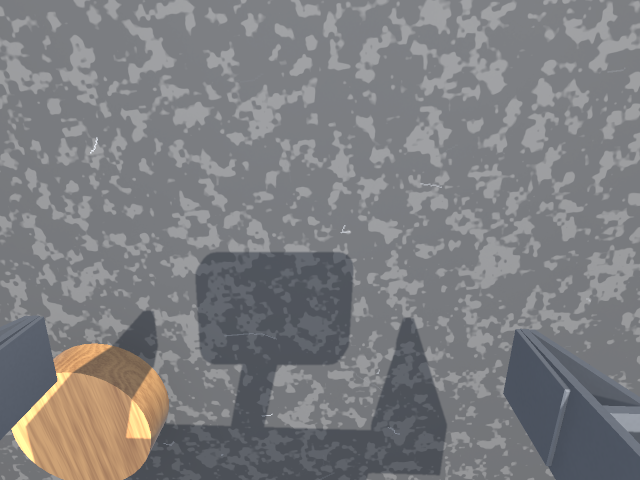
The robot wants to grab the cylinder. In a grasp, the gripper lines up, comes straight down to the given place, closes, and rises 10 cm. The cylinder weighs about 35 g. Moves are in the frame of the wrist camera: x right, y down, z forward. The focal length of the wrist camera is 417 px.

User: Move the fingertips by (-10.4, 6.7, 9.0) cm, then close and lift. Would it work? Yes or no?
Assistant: Yes

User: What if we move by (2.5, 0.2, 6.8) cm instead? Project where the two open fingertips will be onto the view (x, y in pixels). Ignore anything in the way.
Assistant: (227, 308) and (493, 315)

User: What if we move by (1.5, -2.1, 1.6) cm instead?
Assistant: (145, 253) and (536, 263)

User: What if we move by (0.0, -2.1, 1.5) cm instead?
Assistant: (87, 255) and (483, 265)

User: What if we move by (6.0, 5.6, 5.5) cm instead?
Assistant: (315, 465) and (606, 474)
